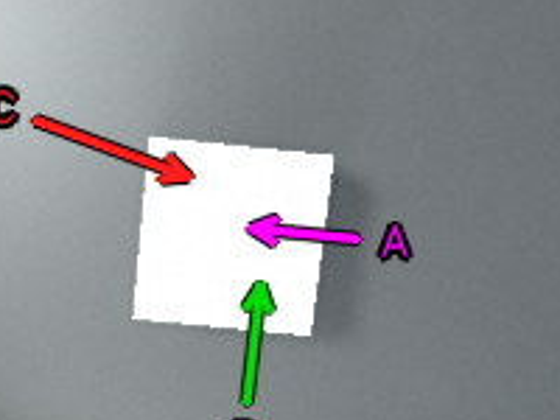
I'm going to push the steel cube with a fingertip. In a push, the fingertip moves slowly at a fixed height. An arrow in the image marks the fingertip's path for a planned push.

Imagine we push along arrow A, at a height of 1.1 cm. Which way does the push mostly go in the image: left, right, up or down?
left

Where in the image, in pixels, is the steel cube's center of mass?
[227, 229]

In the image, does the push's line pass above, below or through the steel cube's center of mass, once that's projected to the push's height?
Through it

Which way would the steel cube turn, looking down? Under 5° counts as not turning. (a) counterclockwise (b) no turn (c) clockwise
b
